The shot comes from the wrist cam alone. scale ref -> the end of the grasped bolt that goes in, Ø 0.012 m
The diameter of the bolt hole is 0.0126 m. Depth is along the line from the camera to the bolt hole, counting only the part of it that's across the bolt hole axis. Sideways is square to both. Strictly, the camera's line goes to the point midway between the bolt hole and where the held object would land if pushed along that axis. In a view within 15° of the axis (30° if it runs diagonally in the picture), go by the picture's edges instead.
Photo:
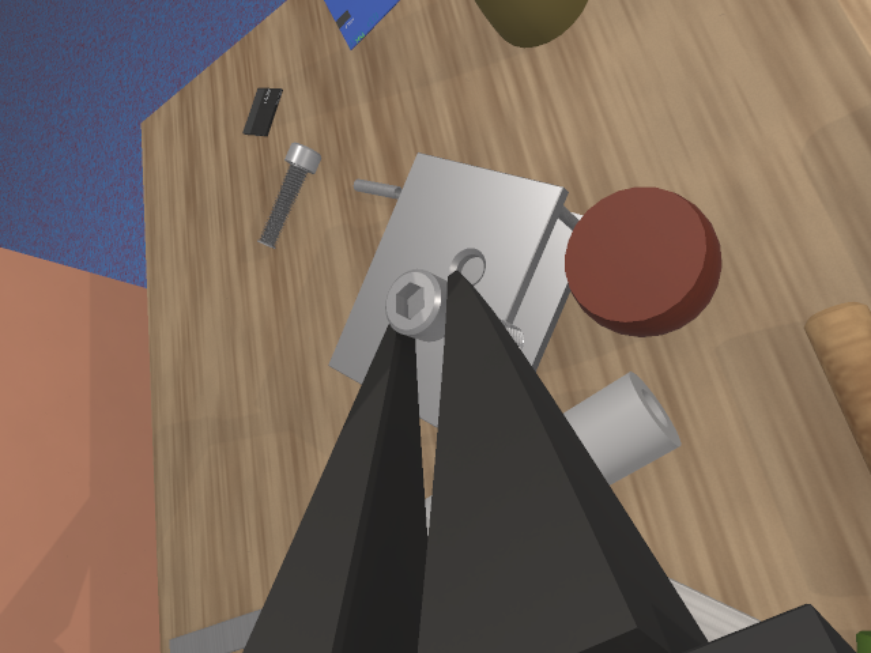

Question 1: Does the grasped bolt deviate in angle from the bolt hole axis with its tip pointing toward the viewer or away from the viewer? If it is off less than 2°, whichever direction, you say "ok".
ok
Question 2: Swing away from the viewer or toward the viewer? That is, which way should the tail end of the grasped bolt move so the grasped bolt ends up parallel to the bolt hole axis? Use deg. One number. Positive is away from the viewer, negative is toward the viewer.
0
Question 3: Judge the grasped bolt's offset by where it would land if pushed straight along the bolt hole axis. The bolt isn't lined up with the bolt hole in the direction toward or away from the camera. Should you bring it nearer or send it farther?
Farther
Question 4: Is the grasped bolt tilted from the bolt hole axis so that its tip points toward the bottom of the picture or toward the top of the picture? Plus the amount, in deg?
0°
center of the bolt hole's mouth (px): x=467, y=268
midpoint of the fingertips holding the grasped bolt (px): x=430, y=299
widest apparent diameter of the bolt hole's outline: 32 px
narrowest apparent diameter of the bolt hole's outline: 26 px
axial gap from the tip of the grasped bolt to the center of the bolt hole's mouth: 10 mm
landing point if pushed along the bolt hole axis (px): x=522, y=346
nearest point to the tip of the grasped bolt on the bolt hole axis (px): x=453, y=260
